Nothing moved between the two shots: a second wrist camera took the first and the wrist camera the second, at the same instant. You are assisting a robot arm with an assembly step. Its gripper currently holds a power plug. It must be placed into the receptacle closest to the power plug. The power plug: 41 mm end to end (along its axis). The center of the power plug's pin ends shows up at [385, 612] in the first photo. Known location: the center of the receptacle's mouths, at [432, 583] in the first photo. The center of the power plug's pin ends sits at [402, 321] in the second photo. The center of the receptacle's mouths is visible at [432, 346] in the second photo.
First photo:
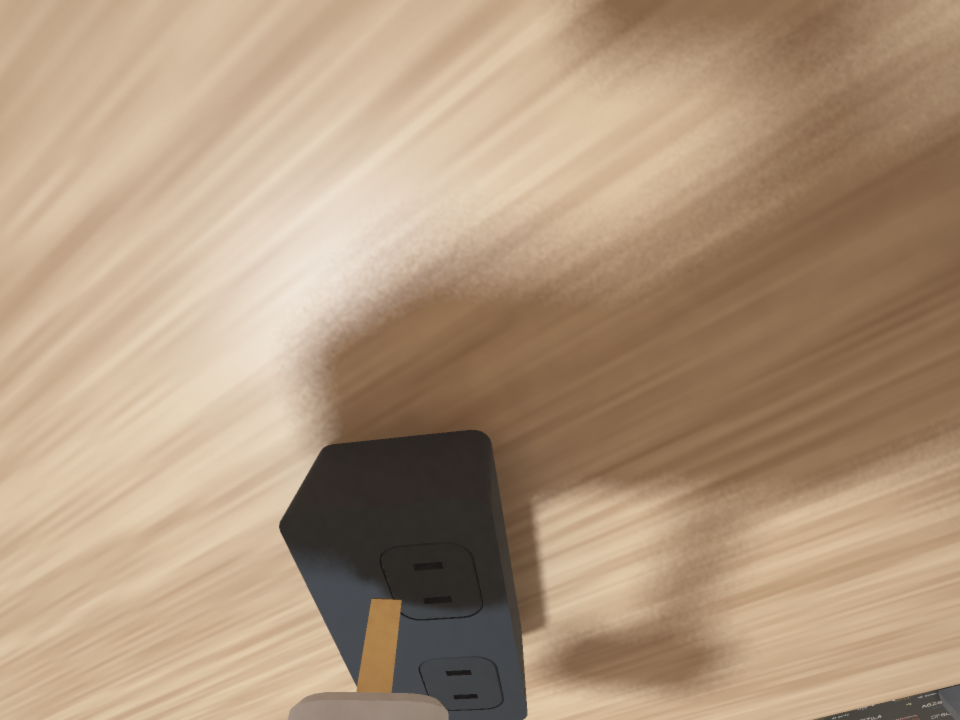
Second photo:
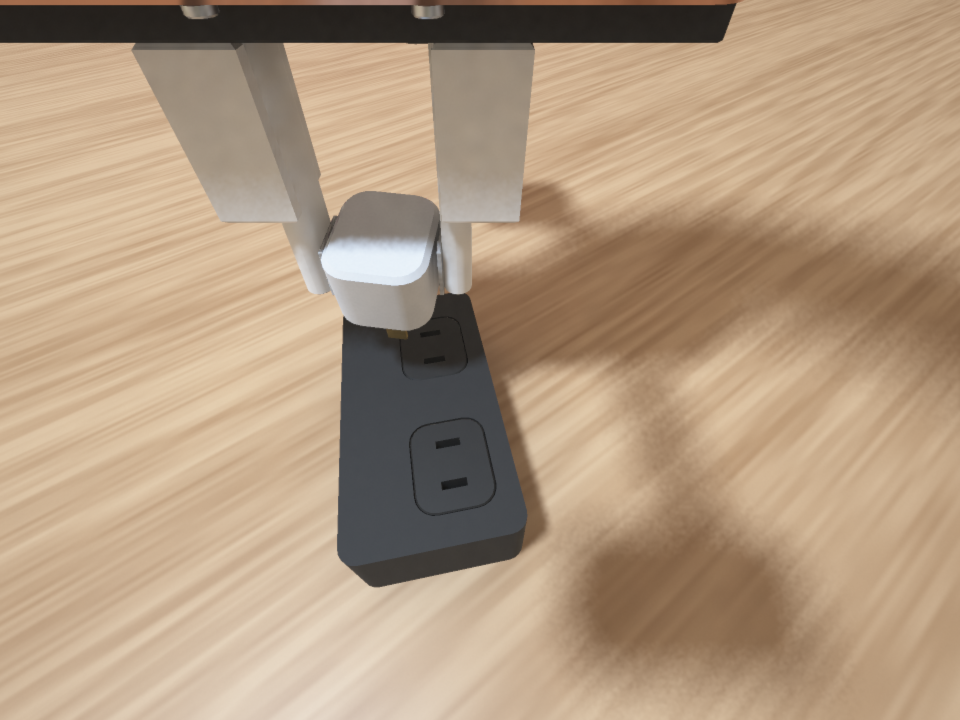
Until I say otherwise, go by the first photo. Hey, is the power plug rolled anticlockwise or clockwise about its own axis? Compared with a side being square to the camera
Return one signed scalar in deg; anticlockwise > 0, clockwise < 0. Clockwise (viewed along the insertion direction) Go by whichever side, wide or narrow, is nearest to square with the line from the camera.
1
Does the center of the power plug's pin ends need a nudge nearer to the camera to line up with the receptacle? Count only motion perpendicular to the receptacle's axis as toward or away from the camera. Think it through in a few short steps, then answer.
The first photo: tip at [385, 612], receptacle at [432, 583]
The second photo: tip at [402, 321], receptacle at [432, 346]
Let g be the gap along the axis, d the offset away from the first photo's camera, and s the offset to the right in the first photo
s ≈ -9.7 mm
In the first photo it looks 6.6 mm out along the axis: 0.82 g + 0.57 d + 0.03 s = 6.6
In the second photo it looks 10.1 mm out along the axis: 0.67 g - 0.7 d - 0.25 s = 10.1
Solving: g = 9.6 mm, d = -1.8 mm
Answer: No
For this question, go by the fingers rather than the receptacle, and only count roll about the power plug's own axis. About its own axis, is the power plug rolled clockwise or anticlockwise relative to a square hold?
Clockwise
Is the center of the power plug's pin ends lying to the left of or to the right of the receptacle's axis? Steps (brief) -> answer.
Tip at [385, 612], receptacle at [432, 583]
Gap along the axis ≈ 9.6 mm
Pushed straight in, it lands at [394, 573]
Its miss has a component of 39.5 px to the left
Scale that way ≈ 4.08 px/mm
Offset = 39.5 / 4.08 = 9.7 mm
Answer: Left
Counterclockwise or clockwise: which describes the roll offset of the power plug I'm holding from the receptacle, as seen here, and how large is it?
Clockwise, 18°.
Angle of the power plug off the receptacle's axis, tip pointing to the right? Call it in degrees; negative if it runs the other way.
-5
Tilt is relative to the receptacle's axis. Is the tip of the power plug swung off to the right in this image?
No.
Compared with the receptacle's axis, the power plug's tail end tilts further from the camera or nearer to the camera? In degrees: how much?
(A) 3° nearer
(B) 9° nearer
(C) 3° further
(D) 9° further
D
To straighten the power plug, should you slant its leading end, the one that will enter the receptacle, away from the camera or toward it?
away
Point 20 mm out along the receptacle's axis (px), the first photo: [420, 674]
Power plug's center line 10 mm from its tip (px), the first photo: [378, 665]
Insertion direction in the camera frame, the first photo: [0.03, -0.44, 0.90]
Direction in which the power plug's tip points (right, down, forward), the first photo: [-0.03, -0.59, 0.81]
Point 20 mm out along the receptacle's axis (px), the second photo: [424, 304]
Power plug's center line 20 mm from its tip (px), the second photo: [393, 283]
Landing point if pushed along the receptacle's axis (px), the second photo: [407, 340]
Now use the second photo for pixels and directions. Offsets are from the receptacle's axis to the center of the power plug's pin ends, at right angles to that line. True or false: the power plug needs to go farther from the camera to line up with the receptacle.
False
